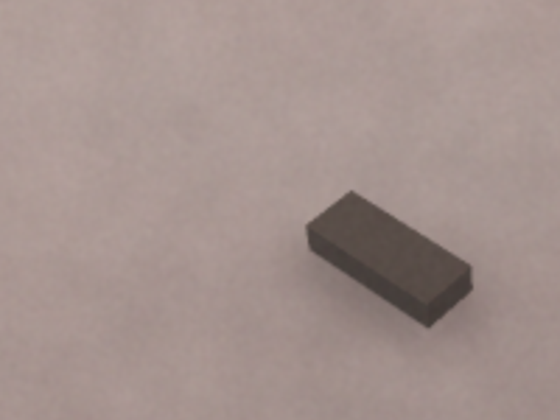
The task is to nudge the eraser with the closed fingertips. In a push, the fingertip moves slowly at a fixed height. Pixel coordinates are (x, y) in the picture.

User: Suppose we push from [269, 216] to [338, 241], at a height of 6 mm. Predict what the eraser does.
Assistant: It slides along with almost no turn.
